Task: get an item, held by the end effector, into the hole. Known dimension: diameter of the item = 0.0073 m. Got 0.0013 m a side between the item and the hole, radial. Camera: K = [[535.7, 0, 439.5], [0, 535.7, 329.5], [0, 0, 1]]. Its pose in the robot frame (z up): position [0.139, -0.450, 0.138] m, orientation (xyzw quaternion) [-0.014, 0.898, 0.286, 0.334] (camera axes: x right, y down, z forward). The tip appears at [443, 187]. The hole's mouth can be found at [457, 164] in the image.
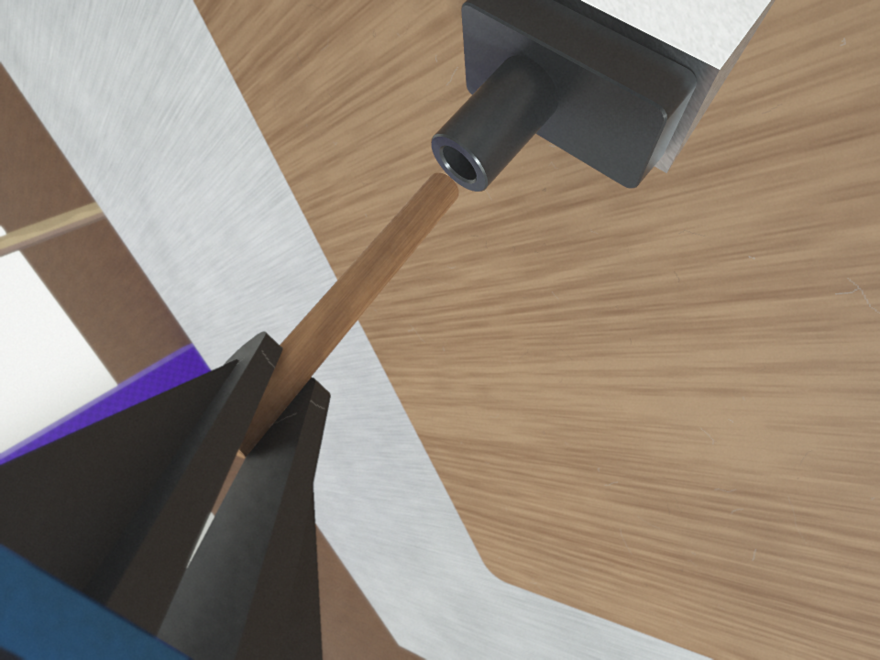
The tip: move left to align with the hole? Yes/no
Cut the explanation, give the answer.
Yes

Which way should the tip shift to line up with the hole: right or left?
Left

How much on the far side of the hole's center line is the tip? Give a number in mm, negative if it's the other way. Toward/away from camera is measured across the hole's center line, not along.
-7.0

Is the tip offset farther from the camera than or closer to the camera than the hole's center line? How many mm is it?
Closer, 7.0 mm

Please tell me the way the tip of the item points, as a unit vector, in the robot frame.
[0.07, -0.24, -0.97]

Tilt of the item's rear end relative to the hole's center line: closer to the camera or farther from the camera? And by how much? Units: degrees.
Closer, 20°

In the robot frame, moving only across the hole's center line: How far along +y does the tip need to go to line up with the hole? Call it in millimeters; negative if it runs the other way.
+2.5

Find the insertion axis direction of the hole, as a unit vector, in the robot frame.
[-0.22, -0.42, -0.88]

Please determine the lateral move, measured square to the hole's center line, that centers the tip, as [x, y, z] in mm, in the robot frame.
[6.1, 2.5, -2.7]

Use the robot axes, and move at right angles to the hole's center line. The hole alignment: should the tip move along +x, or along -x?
+x

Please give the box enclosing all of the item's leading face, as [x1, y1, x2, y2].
[428, 172, 458, 202]

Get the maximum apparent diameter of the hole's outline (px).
44 px

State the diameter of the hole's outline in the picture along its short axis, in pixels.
19 px

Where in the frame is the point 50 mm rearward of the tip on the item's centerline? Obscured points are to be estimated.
[295, 361]

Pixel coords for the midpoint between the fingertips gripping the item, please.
[282, 369]

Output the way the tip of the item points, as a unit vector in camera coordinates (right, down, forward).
[0.49, -0.71, 0.51]

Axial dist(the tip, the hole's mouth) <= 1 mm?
No

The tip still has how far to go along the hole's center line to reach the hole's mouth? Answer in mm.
9.2 mm

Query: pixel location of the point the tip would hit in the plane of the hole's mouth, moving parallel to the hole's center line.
[471, 158]

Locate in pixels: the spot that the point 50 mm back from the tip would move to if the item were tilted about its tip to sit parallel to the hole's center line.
[279, 366]
